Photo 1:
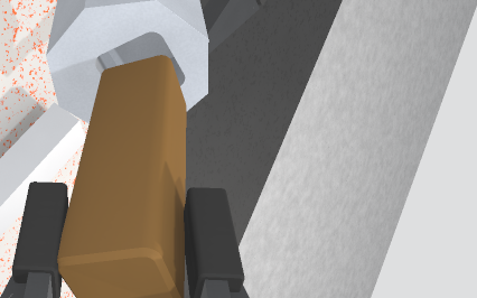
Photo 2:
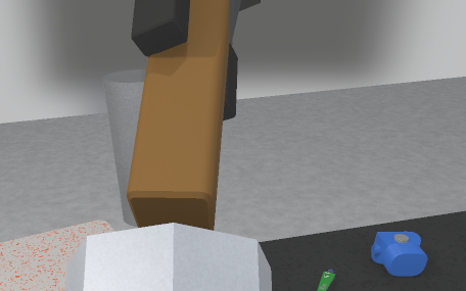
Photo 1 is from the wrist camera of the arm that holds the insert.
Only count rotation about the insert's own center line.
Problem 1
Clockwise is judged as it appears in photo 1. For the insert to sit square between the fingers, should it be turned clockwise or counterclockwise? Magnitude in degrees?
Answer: 22 degrees clockwise
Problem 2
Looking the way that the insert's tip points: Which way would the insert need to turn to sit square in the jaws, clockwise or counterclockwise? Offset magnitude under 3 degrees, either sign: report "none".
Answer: clockwise
